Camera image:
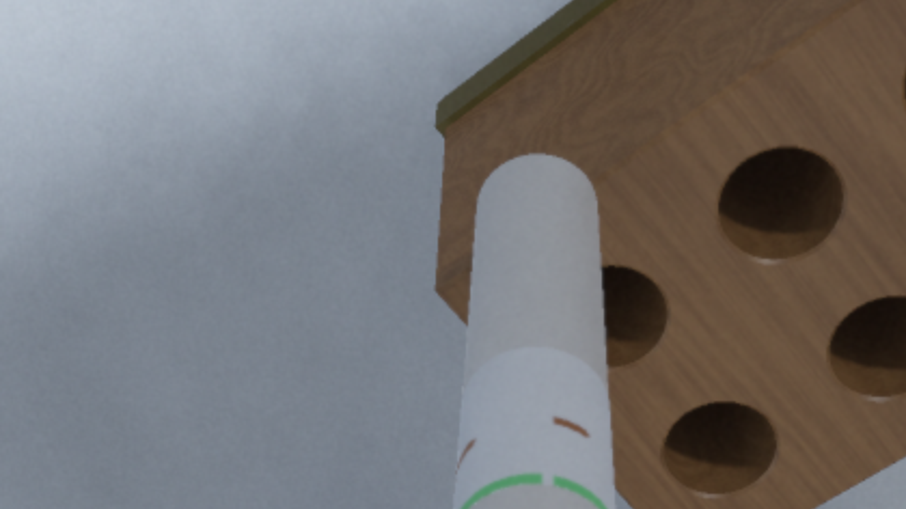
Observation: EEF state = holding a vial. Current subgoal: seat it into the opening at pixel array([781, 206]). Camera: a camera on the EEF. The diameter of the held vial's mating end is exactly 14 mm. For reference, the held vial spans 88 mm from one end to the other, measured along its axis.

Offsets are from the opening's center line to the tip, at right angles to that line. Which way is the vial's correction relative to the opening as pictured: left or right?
Right
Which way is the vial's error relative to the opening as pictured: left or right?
Left
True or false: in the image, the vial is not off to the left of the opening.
False
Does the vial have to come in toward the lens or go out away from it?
out
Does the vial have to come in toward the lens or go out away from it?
out
